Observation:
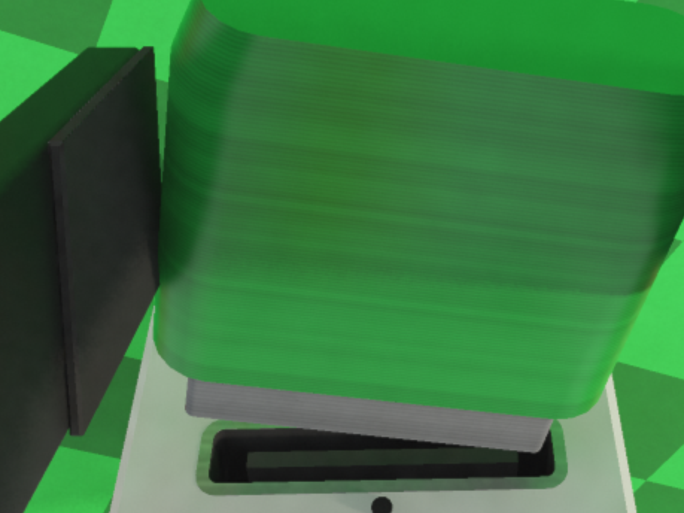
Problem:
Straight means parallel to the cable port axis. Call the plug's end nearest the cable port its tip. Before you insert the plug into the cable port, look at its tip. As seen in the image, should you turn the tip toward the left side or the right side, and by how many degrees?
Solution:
The right side, 11 degrees
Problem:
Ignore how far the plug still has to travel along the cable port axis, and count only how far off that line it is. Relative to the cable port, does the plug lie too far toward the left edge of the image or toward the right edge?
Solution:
It lies too far toward the left edge.
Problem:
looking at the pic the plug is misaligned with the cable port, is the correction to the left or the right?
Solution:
to the right
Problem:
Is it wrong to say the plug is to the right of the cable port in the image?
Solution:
Yes
